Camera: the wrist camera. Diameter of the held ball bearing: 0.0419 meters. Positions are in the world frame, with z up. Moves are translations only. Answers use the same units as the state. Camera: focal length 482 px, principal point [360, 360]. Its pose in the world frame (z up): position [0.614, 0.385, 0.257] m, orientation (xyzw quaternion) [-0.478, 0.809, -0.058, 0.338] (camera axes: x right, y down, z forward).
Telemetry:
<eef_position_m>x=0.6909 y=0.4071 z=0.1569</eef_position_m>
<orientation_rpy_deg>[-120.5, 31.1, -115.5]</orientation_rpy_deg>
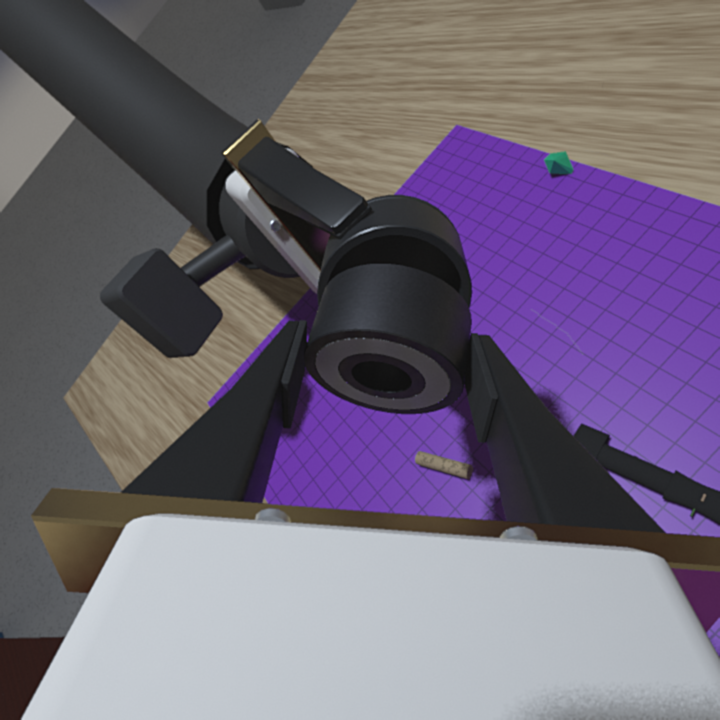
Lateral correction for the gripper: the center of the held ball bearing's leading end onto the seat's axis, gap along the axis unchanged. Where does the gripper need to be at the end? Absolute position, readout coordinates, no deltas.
x=0.6901 y=0.4095 z=0.1535
